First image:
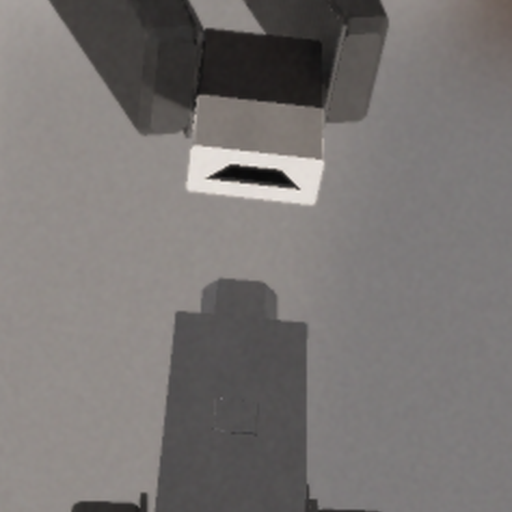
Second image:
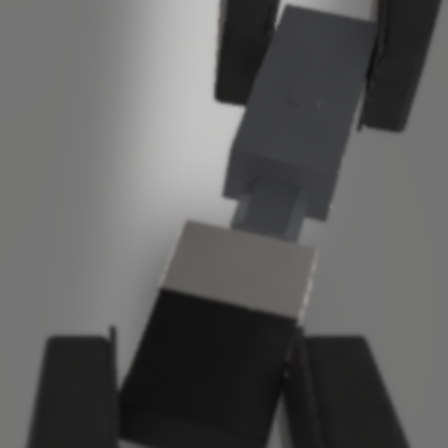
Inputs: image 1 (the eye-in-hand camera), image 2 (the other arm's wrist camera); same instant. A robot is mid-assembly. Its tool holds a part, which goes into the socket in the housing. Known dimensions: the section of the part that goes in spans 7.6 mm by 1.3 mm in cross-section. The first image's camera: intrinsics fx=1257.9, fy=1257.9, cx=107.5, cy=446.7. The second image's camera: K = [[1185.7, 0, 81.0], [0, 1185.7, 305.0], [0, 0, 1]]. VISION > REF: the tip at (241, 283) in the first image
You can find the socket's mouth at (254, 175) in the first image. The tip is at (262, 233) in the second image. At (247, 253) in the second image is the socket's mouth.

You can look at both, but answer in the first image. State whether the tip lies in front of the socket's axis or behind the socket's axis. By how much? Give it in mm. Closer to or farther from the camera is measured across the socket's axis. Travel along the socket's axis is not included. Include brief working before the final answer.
The first image: tip at (241, 283), socket at (254, 175)
The second image: tip at (262, 233), socket at (247, 253)
Let g be the gap along the axis, d the offset away from the first image's camera, and s the offset to the right in the first image
s ≈ -0.8 mm
In the first image it looks 10.6 mm out along the axis: 0.56 g + 0.83 d = 10.6
In the second image it looks 2.5 mm out along the axis: 0.7 g - 0.71 d - 0.01 s = 2.5
Solving: g = 9.8 mm, d = 6.2 mm
So: 6.2 mm behind
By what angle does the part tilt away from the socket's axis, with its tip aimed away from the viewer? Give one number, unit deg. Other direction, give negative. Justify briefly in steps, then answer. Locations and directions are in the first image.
If it were straight, the part would be seen about 39° from end-on
It's seen about 42° from end-on
Its tail end leans 42 - 39 = 3° away from the viewer, so its tip points toward the viewer
So: -3
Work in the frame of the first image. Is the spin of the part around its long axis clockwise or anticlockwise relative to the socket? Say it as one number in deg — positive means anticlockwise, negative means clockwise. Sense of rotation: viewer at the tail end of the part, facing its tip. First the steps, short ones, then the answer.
Across its tip, its midline runs from (208, 280) to (273, 286)
Matched to the socket, that would run from (209, 280) to (273, 287)
So it's rolled about 2° anticlockwise
So: 2
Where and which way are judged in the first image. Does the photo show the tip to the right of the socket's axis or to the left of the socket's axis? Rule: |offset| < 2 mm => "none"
none
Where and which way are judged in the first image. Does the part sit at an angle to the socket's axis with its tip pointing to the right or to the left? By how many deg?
0 degrees
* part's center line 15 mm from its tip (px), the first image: (234, 392)
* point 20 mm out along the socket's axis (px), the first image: (248, 302)
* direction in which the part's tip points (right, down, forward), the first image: [0.11, -0.75, 0.65]
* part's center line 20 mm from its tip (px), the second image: (297, 128)
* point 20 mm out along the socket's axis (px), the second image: (287, 131)
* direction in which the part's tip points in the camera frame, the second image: [-0.31, 0.67, -0.68]
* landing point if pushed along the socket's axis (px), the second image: (242, 296)
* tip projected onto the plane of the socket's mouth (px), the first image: (244, 225)
